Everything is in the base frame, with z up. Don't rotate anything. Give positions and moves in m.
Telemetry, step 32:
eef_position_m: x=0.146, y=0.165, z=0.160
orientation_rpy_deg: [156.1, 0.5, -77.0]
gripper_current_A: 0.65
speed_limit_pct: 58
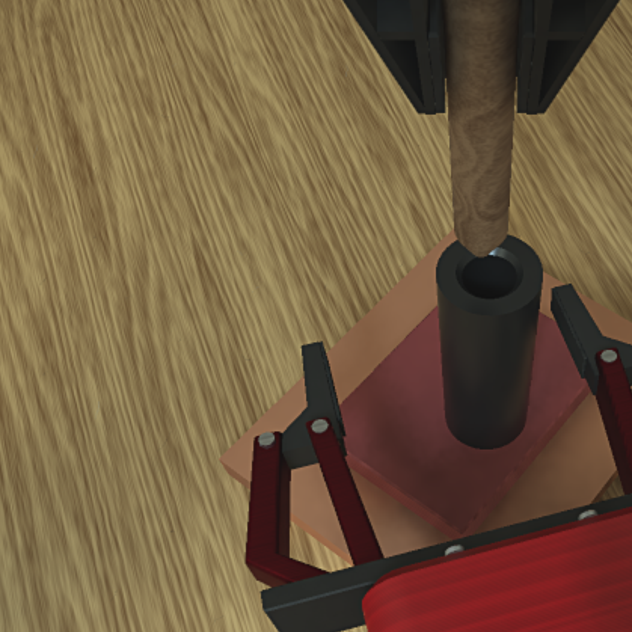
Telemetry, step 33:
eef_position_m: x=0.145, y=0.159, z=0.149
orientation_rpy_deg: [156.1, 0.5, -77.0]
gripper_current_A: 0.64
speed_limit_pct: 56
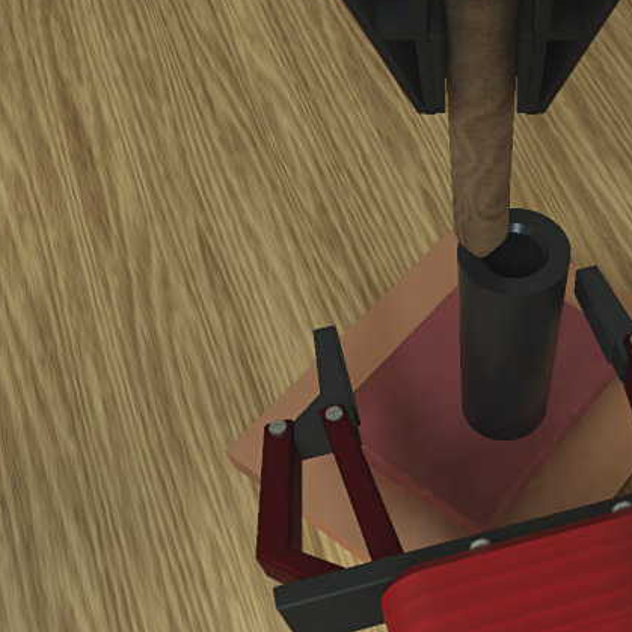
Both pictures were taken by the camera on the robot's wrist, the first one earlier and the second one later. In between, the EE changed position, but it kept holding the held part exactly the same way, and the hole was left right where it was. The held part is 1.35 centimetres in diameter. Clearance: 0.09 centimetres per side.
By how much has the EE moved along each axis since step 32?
x=-0.001, y=-0.006, z=-0.011
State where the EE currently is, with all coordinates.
x=0.145, y=0.159, z=0.149
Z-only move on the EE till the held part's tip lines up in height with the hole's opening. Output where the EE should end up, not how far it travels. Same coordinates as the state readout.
x=0.145, y=0.159, z=0.148
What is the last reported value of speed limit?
56%
